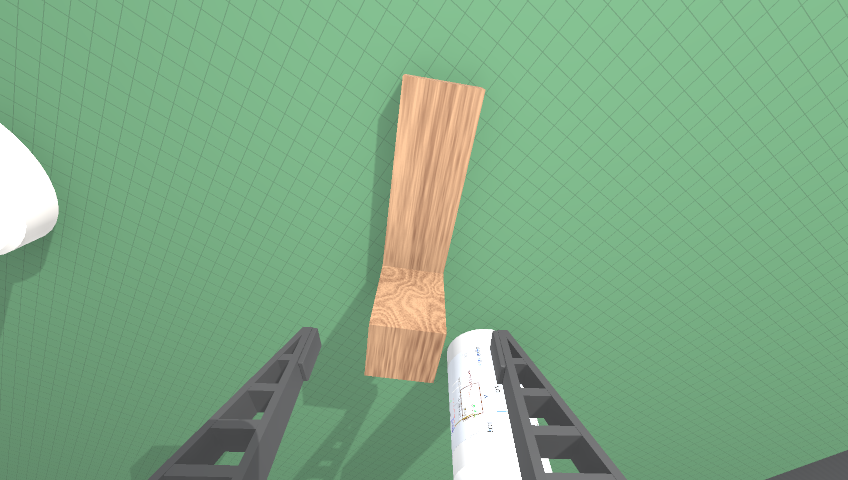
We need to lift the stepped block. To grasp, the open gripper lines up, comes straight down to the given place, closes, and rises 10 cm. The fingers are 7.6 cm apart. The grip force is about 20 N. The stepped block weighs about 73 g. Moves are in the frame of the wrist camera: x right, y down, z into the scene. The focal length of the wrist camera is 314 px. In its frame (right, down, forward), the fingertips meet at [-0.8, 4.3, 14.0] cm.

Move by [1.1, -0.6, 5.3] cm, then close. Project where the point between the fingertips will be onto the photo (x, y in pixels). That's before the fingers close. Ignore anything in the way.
[427, 300]

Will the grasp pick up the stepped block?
Yes.

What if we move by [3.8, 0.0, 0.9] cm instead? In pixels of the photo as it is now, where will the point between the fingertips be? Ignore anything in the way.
[486, 332]

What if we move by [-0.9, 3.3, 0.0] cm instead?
[385, 412]
